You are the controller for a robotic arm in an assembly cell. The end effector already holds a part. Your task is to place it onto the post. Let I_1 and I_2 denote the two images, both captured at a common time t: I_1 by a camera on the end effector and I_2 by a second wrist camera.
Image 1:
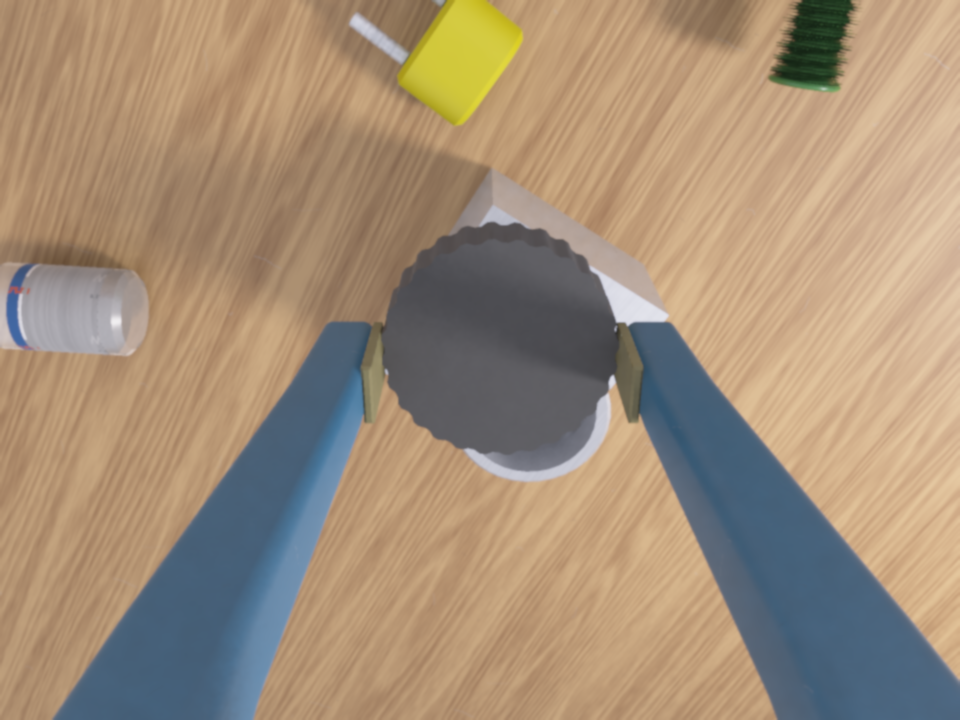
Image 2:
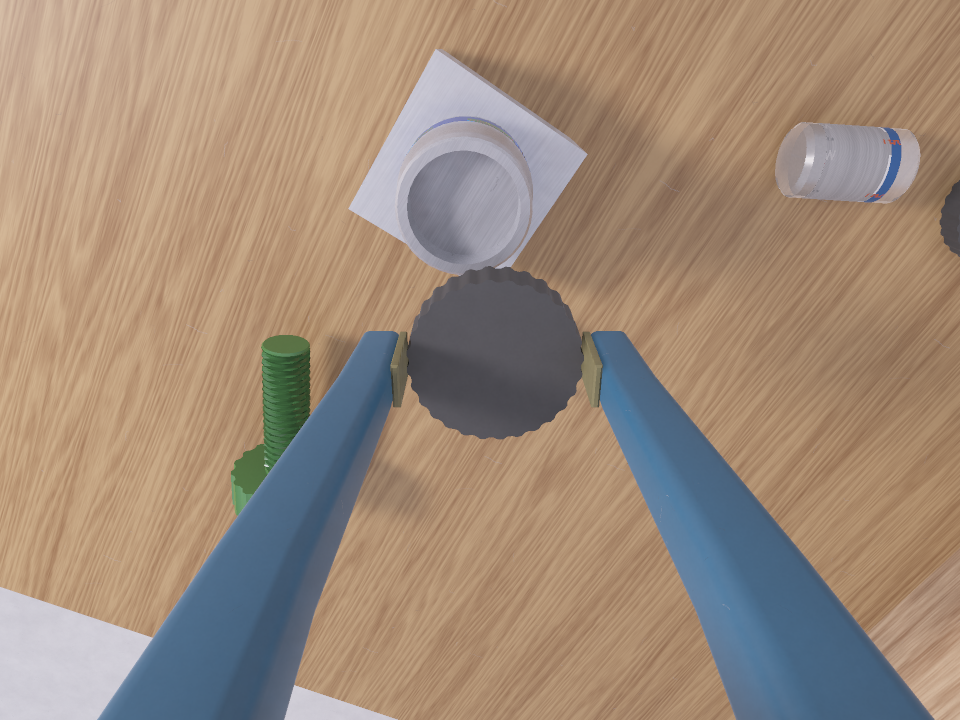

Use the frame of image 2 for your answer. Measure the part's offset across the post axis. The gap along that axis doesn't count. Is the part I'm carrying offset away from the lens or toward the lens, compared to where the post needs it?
It's offset away from the lens.

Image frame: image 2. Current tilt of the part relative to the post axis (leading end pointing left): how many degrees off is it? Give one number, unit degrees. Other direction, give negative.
0
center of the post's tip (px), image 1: [530, 416]
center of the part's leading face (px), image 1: [498, 330]
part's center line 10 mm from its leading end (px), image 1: [500, 351]
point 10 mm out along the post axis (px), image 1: [532, 437]
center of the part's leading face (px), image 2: [494, 346]
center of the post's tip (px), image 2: [463, 209]
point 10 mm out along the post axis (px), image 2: [463, 218]
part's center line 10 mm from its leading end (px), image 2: [494, 362]
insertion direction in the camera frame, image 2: [-0.01, -0.43, 0.90]
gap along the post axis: 22 mm
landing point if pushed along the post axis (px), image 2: [492, 316]
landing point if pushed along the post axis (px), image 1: [497, 291]
